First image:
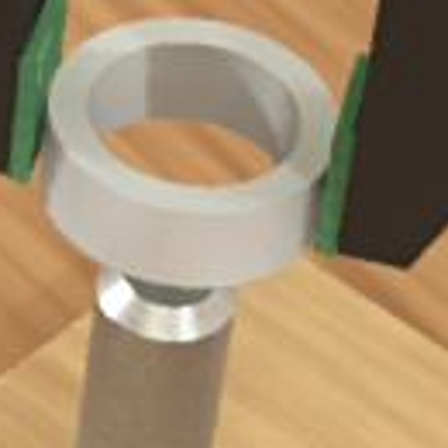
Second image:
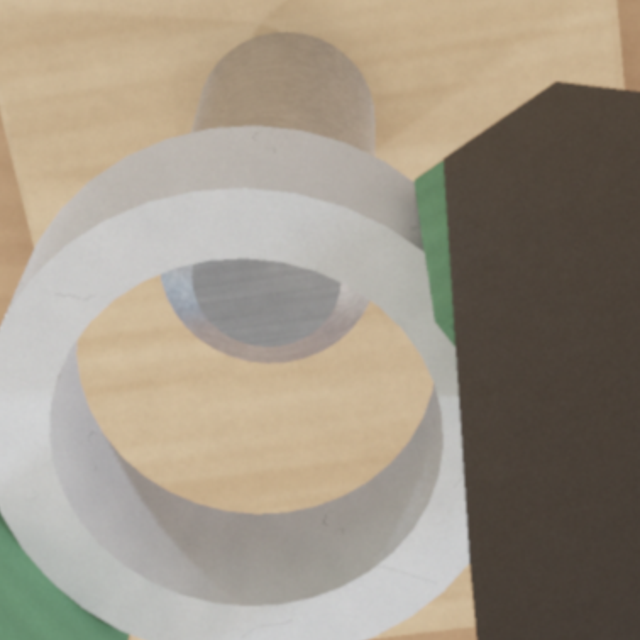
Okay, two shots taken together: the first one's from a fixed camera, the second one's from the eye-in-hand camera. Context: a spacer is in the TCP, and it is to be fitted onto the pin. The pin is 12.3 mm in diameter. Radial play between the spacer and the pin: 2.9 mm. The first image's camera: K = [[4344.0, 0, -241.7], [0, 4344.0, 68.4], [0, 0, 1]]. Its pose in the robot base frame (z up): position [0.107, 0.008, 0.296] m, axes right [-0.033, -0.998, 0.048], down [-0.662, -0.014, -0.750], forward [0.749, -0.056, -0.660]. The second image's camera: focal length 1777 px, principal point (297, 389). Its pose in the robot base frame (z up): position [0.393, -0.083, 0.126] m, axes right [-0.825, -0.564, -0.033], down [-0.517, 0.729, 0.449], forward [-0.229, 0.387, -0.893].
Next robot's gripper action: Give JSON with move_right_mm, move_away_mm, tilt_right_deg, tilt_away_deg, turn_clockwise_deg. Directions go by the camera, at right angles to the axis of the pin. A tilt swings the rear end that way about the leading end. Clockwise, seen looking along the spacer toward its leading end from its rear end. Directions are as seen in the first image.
{"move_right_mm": 0.0, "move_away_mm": 0.0, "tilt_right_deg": 0, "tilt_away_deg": 0, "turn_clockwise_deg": 0}
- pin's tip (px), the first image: (169, 274)
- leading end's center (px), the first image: (182, 189)
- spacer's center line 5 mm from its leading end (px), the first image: (188, 146)
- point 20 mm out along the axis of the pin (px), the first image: (196, 102)
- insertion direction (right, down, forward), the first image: [-0.05, 0.75, 0.66]
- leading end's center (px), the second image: (256, 358)
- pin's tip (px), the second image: (266, 279)
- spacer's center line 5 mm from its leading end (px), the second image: (250, 404)
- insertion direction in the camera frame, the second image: [0.03, -0.45, 0.89]
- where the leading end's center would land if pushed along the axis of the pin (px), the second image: (265, 279)
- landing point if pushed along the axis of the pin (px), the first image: (169, 274)
